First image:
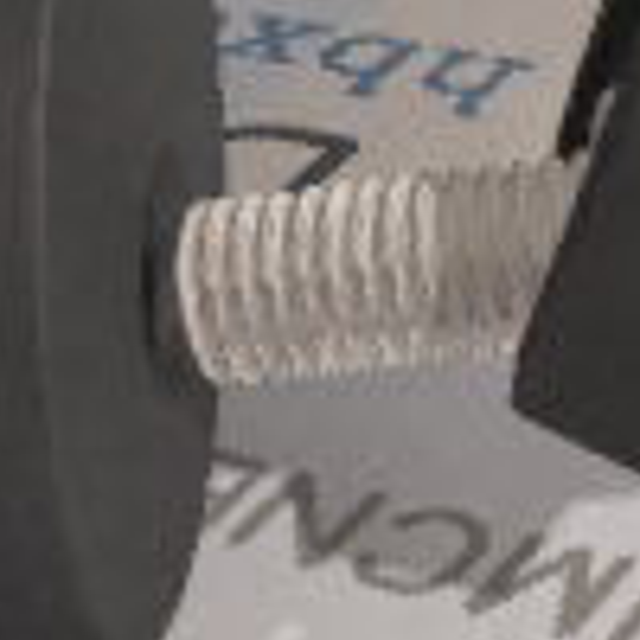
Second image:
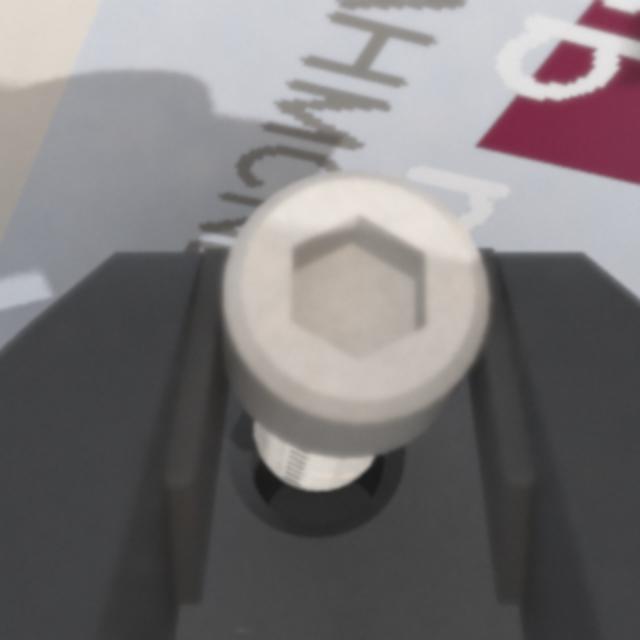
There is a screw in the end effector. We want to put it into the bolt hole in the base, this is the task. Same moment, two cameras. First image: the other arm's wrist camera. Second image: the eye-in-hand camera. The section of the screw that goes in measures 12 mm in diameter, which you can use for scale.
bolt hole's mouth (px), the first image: (168, 274)
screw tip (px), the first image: (207, 293)
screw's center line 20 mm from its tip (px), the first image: (516, 256)
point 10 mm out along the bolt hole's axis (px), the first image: (328, 274)
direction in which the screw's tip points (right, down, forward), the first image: [-0.90, 0.12, 0.42]
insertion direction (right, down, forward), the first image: [-0.97, 0.00, 0.26]
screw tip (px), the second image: (317, 428)
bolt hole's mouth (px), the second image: (316, 452)
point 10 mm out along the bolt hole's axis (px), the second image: (313, 404)
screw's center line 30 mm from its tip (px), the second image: (347, 325)
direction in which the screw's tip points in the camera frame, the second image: [-0.09, 0.42, 0.90]
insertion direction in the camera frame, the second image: [0.01, 0.58, 0.81]
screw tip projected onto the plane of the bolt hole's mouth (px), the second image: (317, 439)
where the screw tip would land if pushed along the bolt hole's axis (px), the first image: (170, 293)

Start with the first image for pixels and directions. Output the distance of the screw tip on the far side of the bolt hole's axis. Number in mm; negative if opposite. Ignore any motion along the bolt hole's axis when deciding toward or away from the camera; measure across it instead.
0.6

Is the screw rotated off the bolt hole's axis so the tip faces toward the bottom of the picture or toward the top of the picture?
down

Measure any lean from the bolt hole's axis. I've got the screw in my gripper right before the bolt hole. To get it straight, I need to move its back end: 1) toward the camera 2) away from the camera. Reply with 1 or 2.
2

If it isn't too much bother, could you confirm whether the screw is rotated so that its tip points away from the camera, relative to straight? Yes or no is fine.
Yes

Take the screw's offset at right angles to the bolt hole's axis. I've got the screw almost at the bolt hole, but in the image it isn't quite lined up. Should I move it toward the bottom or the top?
top

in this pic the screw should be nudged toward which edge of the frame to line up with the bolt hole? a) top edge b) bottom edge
a
